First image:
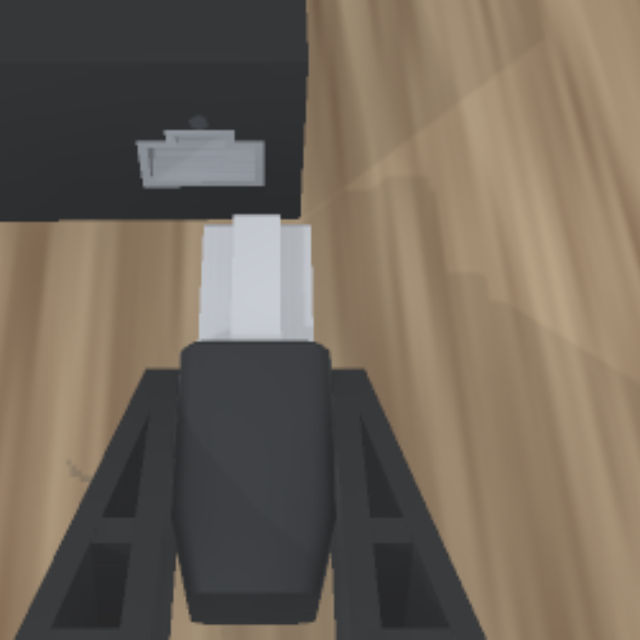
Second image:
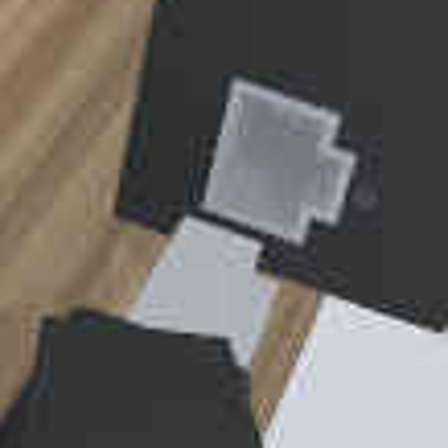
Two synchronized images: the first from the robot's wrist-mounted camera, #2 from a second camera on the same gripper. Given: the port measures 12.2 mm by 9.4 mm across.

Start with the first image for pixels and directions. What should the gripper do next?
Move the held plug 6.4 mm left and 0.7 mm towards the camera. Then push it straight in.
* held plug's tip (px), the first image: (257, 238)
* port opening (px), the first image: (202, 164)
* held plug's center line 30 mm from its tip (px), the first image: (254, 525)
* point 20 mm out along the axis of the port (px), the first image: (196, 327)
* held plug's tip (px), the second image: (210, 279)
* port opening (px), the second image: (269, 163)
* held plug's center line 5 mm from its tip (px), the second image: (191, 316)
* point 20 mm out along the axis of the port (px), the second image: (191, 309)
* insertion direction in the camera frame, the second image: [0.35, -0.40, 0.85]
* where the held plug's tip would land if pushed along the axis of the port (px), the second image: (244, 215)
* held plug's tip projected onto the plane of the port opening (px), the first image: (257, 168)
